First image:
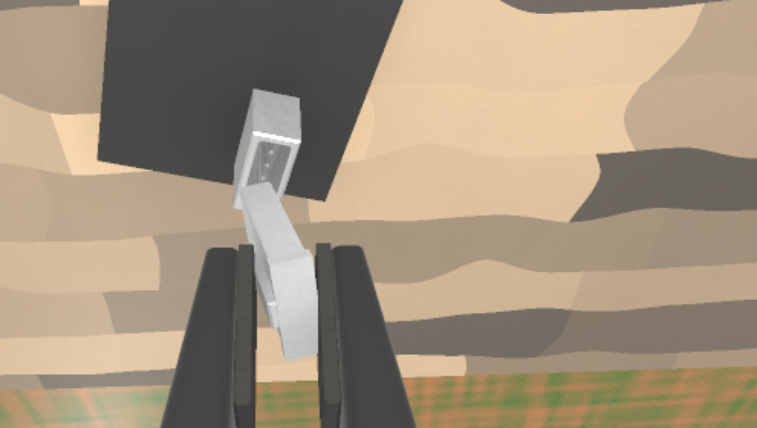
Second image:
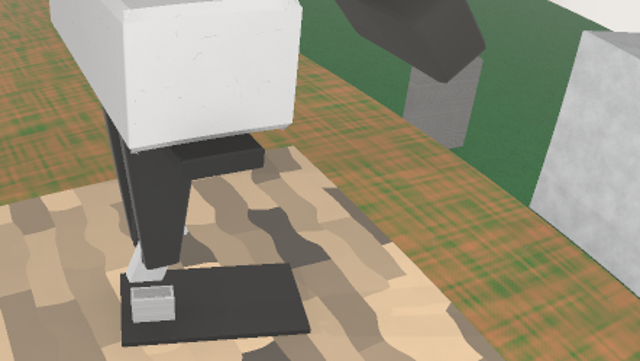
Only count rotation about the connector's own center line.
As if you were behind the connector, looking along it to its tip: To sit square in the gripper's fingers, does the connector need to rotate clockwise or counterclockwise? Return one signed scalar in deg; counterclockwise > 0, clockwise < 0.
-7
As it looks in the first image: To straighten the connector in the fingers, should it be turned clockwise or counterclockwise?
Clockwise
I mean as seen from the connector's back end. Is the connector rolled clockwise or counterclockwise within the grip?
Counterclockwise
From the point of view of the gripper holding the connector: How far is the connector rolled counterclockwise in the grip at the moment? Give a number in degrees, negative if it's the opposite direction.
7
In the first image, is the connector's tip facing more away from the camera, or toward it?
Away
